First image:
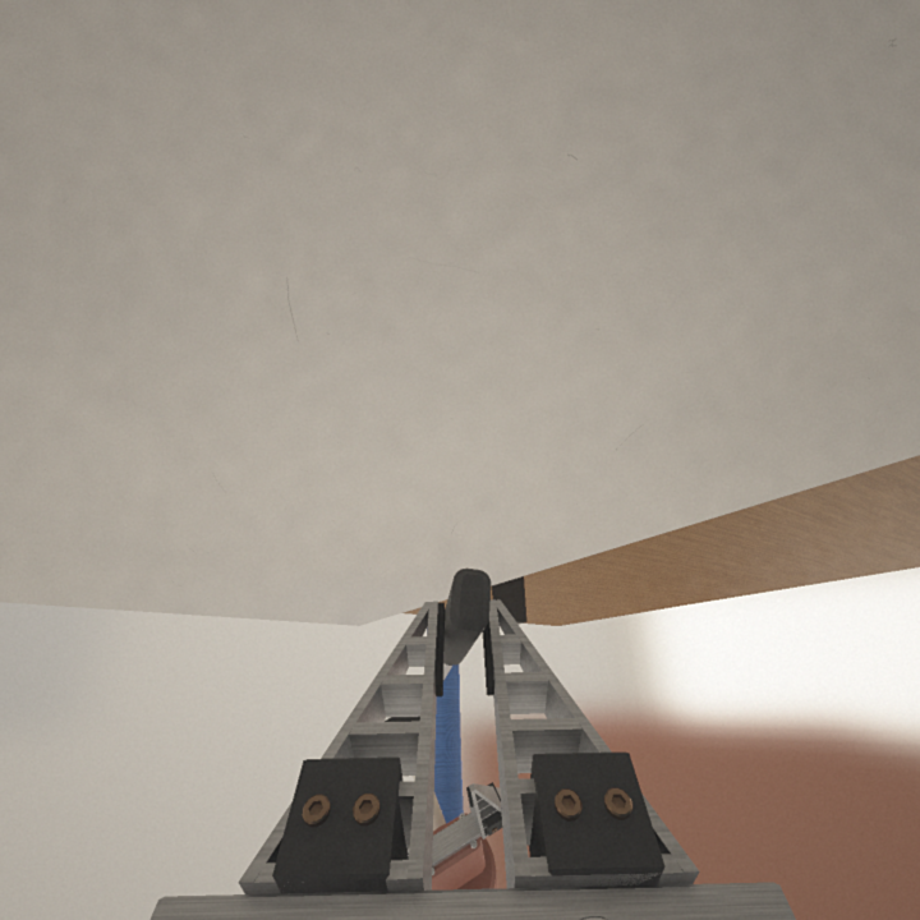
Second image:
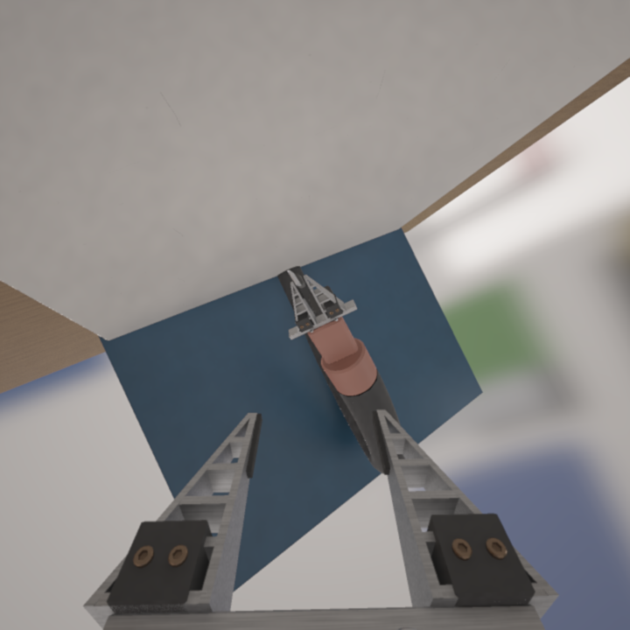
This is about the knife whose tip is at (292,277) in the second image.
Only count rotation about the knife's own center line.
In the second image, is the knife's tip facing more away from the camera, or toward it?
Toward
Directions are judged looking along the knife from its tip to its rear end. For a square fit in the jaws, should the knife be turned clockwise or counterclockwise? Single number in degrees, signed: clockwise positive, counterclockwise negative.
7
